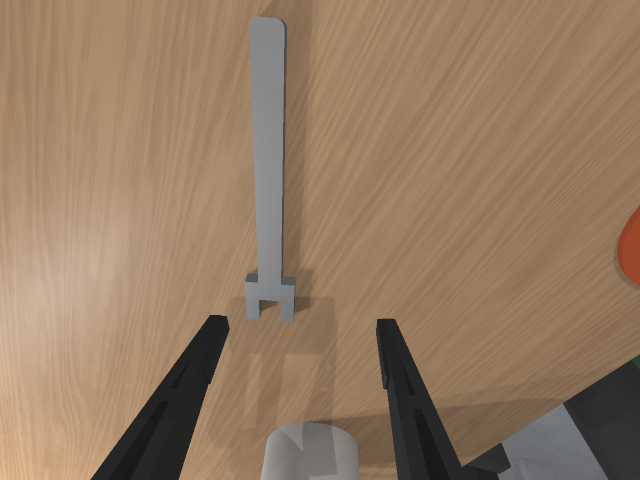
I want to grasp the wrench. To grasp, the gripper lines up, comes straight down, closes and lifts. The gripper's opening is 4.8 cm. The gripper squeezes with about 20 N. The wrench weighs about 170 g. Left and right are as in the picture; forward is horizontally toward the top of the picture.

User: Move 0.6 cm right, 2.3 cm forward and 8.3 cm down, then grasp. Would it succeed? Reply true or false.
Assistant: false
